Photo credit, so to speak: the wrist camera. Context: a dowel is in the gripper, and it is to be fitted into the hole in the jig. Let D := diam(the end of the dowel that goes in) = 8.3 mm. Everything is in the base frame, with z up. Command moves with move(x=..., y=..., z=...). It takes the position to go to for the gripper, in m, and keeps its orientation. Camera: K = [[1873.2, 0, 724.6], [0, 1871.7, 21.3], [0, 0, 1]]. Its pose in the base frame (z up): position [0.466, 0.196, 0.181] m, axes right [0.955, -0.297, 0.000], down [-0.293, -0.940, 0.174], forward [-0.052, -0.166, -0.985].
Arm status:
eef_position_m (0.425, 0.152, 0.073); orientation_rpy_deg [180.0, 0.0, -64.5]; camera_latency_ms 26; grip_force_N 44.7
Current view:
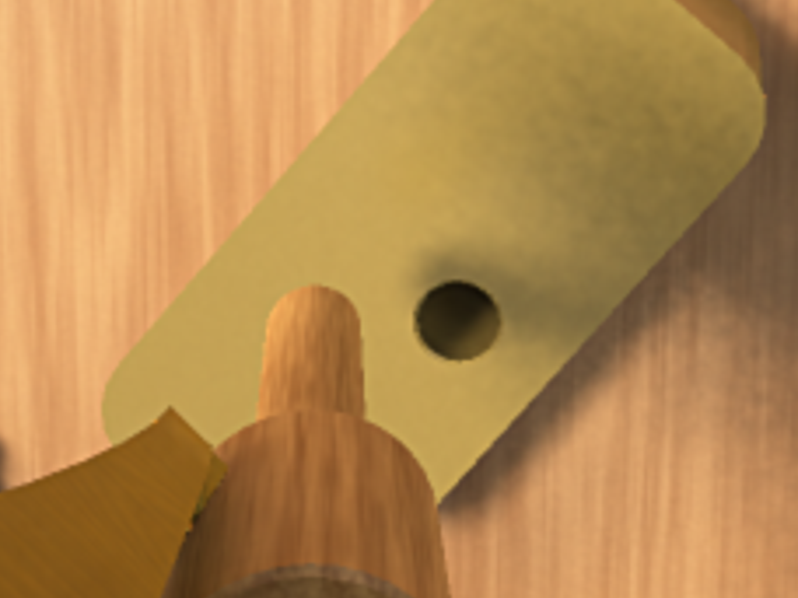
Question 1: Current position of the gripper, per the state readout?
(0.425, 0.152, 0.073)

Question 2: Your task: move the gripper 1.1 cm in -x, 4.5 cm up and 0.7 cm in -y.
move(x=0.414, y=0.145, z=0.118)

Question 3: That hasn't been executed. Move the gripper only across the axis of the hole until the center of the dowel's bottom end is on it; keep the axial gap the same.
move(x=0.431, y=0.141, z=0.073)
